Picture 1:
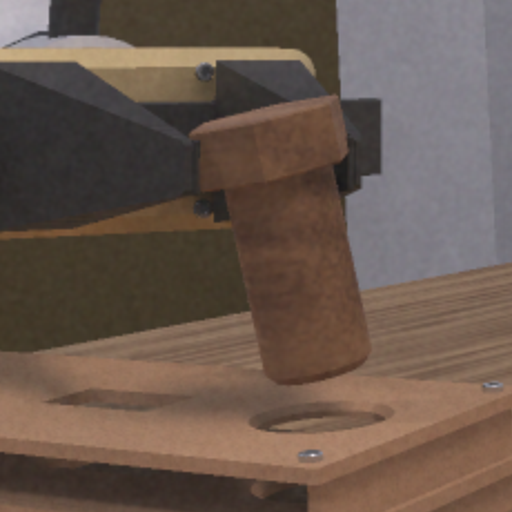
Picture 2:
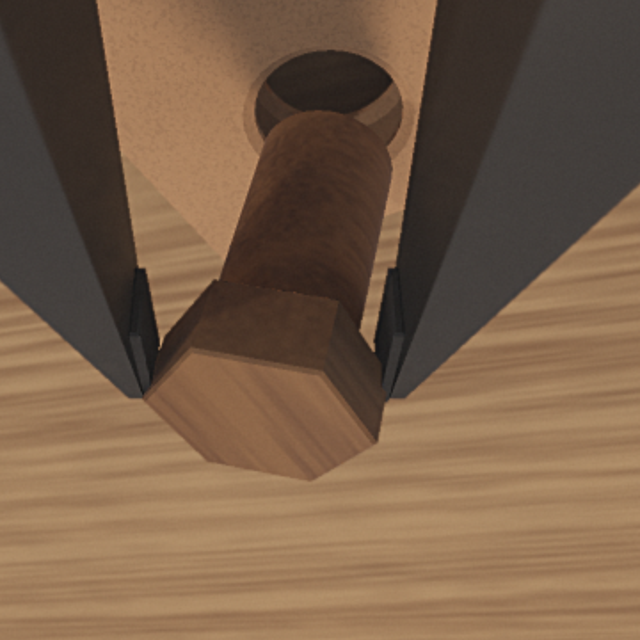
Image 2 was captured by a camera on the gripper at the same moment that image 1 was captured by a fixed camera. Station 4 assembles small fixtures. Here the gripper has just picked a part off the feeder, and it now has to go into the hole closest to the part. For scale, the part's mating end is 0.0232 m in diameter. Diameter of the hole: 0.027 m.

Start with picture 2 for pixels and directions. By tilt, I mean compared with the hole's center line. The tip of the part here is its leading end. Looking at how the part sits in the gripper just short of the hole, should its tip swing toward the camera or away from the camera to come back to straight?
Its tip should swing 2° toward the camera.
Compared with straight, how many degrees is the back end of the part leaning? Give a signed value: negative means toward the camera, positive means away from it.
-2°
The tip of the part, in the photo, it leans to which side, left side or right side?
right
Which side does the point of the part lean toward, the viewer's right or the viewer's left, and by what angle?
The viewer's right, 9°
